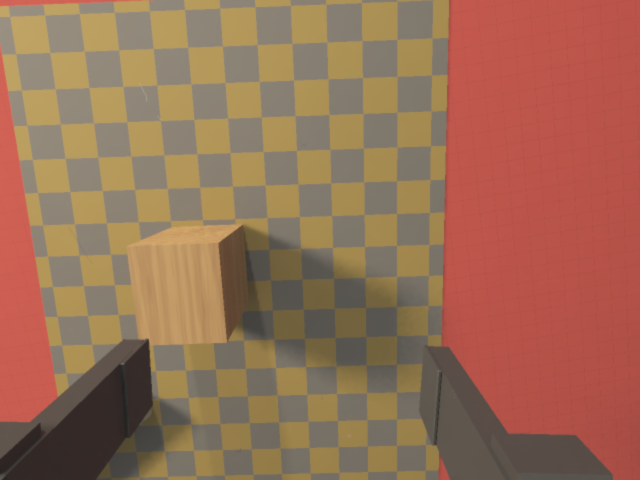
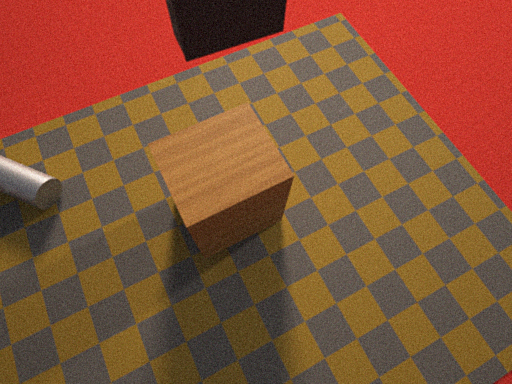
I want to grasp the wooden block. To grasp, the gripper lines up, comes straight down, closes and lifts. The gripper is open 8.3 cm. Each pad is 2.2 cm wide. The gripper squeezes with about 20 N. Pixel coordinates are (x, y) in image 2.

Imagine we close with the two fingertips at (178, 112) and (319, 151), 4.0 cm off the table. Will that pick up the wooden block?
No.
